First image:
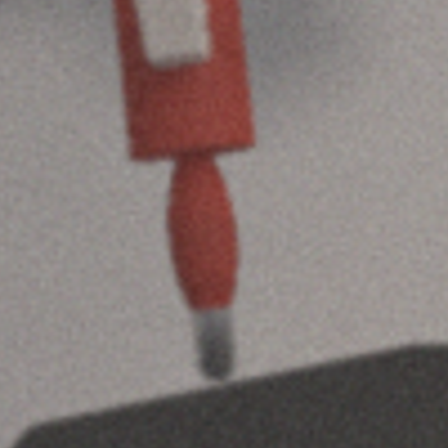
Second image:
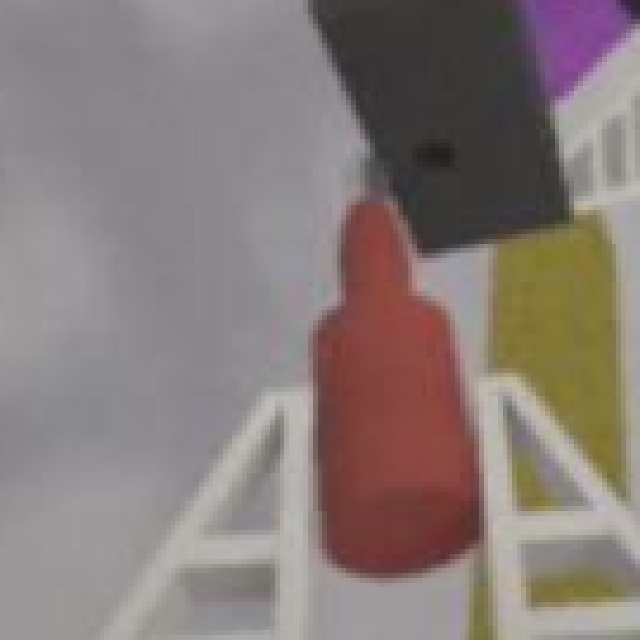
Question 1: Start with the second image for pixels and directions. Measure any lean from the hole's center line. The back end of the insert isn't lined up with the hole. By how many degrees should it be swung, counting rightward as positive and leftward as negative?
-3°

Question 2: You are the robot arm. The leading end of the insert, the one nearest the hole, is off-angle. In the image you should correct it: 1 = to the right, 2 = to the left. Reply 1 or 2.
1

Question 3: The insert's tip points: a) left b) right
a

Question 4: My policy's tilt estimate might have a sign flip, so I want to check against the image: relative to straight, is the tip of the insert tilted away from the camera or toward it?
The tip is tilted away from the camera.

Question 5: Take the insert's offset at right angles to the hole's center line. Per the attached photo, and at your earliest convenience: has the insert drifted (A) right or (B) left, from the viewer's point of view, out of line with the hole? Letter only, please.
B

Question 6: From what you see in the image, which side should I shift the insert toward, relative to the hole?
The right
